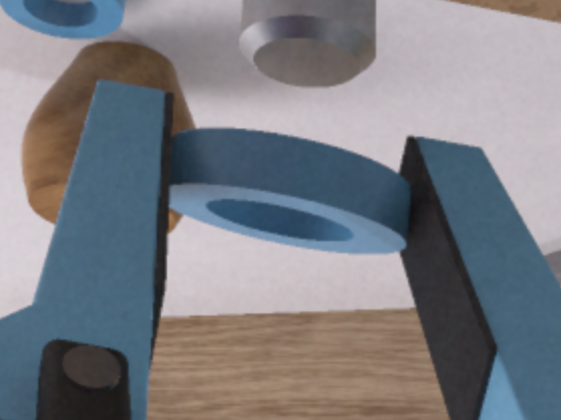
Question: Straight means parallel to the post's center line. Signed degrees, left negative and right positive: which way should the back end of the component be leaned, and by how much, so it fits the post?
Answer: +5°
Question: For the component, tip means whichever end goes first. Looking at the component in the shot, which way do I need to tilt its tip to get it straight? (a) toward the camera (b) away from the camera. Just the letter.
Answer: b
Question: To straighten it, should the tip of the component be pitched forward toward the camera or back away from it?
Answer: The tip should be pitched back away from the camera.
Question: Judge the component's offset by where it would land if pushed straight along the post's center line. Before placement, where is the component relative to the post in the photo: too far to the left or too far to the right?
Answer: It's too far to the left.
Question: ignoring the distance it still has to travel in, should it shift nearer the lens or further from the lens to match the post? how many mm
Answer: nearer the lens, 2.9 mm
